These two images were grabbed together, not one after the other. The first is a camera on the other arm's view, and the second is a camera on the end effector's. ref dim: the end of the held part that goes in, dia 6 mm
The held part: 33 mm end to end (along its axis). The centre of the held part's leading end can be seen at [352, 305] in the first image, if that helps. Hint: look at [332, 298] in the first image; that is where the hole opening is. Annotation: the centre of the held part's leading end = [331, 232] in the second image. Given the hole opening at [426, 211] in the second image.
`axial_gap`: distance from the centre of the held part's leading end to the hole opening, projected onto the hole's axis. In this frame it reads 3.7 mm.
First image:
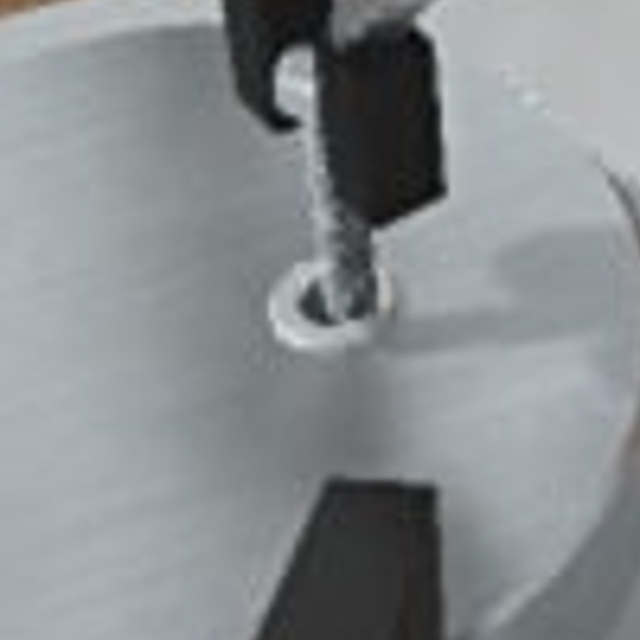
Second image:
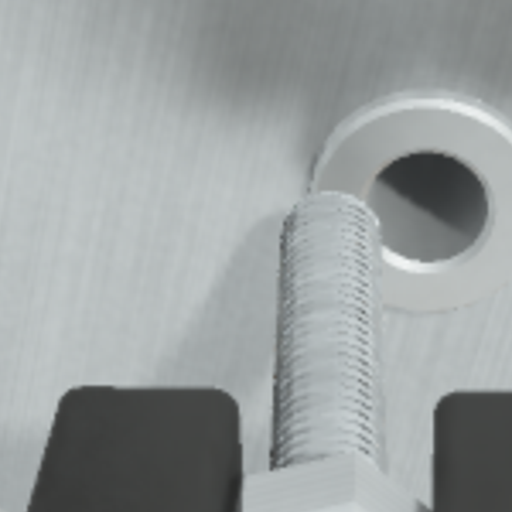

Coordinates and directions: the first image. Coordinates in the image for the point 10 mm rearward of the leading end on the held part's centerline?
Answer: [344, 235]

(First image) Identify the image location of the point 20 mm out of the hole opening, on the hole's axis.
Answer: [308, 169]

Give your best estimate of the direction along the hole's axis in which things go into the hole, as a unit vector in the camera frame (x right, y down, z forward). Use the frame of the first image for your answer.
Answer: [0.00, 0.73, 0.69]

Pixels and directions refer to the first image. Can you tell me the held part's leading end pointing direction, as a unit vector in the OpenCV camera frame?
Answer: [-0.03, 0.78, 0.62]

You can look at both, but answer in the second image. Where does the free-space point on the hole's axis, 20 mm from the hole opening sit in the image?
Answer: [419, 379]

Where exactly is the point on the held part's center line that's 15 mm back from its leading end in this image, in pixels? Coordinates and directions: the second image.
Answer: [329, 378]

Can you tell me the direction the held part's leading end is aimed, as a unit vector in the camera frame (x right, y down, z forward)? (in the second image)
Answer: [-0.03, -0.60, 0.80]

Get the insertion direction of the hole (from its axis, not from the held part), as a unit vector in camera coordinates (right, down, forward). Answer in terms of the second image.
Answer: [0.01, -0.54, 0.84]

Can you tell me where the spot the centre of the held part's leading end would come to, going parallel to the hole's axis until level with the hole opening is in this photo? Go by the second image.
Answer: [334, 205]

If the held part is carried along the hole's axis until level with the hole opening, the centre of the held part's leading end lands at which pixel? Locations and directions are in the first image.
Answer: [356, 328]

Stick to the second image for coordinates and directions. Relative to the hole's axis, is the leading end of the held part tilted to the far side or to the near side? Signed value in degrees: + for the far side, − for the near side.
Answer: -4

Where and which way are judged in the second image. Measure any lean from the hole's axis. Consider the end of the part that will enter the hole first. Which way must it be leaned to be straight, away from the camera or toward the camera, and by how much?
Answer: Away from the camera, 4°

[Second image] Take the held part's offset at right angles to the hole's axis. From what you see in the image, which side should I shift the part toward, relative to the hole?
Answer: The right

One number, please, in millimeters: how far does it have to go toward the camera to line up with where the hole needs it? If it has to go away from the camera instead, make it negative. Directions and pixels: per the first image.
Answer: -5 mm

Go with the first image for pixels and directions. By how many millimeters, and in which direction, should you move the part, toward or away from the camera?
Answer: 5 mm away from the camera
